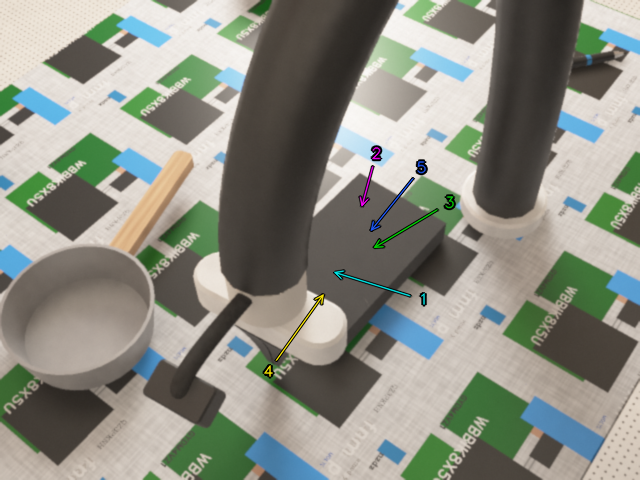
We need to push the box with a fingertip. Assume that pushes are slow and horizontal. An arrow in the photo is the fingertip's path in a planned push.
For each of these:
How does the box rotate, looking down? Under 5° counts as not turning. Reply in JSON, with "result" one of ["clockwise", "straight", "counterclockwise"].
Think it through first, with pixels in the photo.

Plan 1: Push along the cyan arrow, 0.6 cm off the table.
Center of mass: (349, 258)
Path: (410, 295) to (334, 272)
Looking along the push, its line passes 1.6 cm left of the center of mass.
Pushing on the left turns it clockwise.
Answer: {"result": "clockwise"}
